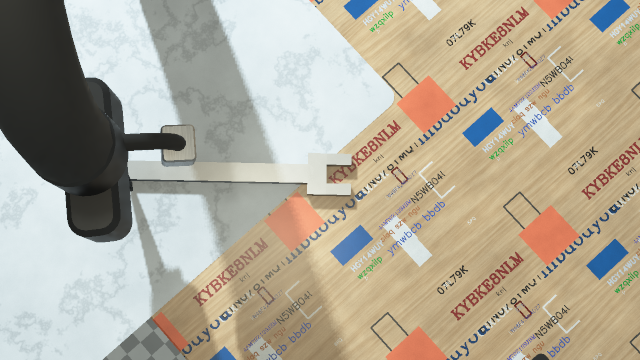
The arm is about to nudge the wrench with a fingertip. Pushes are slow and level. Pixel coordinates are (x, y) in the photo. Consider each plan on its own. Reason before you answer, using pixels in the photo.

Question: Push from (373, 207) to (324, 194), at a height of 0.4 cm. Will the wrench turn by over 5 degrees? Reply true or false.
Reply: Center of mass: (248, 173)
The line of the push goes through the center of mass.
That leaves almost no lever to turn it.
Answer: false

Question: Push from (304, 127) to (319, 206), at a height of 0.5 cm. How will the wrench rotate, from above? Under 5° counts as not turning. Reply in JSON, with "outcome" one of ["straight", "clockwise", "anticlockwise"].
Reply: Center of mass: (248, 173)
Looking along the push, its line passes 6.3 cm left of the center of mass.
Pushing on the left turns it clockwise.
Answer: {"outcome": "clockwise"}
